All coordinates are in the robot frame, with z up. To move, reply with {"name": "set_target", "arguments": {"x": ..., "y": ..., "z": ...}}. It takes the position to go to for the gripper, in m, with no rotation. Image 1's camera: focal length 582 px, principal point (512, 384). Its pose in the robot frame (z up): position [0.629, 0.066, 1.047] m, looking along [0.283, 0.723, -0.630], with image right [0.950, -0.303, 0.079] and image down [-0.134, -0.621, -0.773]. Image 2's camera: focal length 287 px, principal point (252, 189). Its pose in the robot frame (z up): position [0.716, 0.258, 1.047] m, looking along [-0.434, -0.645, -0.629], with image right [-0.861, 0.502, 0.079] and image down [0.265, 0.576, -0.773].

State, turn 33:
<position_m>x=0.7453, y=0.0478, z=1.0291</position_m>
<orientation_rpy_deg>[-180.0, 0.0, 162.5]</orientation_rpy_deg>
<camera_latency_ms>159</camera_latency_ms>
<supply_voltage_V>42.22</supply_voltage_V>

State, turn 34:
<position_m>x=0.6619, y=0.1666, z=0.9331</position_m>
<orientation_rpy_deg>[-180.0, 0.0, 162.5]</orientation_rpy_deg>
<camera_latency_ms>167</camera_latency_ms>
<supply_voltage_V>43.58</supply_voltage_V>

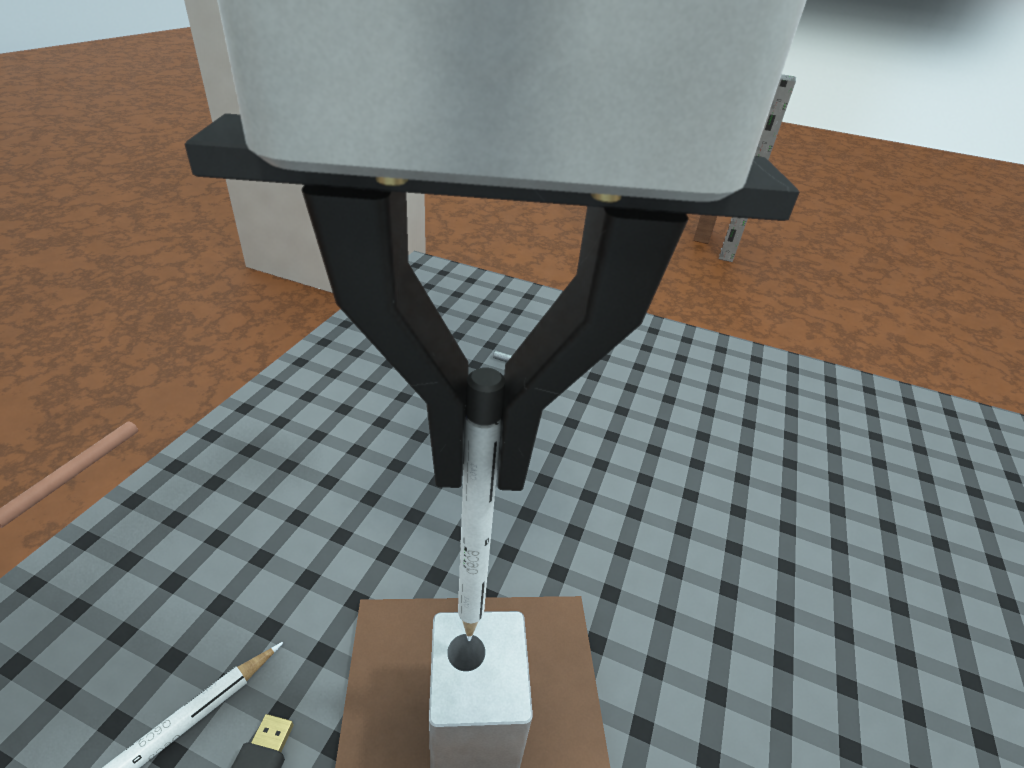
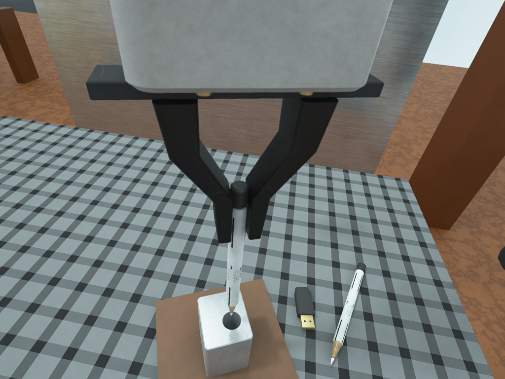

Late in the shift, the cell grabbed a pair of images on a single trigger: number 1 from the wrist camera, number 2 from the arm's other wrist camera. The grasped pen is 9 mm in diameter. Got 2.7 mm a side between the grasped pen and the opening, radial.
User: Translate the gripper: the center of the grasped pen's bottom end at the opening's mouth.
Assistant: {"name": "set_target", "arguments": {"x": 0.6612, "y": 0.1667, "z": 0.9241}}

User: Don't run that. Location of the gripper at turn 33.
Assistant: x=0.7453, y=0.0478, z=1.0291
